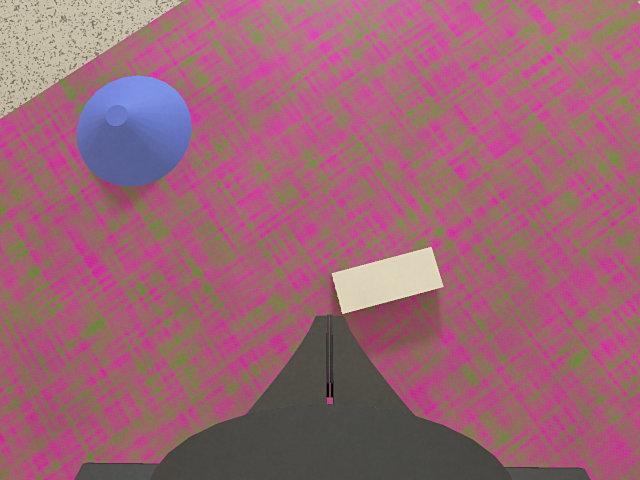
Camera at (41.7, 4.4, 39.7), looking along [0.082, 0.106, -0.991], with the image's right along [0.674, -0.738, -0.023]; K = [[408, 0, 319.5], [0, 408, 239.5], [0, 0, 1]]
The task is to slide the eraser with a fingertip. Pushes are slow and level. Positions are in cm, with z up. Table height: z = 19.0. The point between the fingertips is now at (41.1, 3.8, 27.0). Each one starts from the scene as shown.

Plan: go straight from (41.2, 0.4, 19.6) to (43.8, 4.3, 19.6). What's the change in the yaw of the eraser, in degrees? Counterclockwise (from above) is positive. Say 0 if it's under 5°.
-44

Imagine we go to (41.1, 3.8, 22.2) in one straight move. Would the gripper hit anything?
No.

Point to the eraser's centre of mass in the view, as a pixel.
(385, 280)

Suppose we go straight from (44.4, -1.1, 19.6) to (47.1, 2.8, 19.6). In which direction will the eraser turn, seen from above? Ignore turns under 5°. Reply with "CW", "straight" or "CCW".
CCW

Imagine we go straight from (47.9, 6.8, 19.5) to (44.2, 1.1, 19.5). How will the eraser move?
It slides, and turns clockwise by about 55° (seen from above).

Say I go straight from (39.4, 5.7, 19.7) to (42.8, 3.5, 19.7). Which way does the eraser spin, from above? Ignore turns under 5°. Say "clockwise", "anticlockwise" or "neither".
neither

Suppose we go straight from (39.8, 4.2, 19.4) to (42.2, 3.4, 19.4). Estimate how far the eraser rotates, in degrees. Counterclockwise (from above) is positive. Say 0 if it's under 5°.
0

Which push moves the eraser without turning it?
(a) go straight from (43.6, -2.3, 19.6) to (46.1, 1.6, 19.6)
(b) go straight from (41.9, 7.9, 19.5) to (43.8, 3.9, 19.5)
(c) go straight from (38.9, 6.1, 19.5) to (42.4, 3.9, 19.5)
(c)
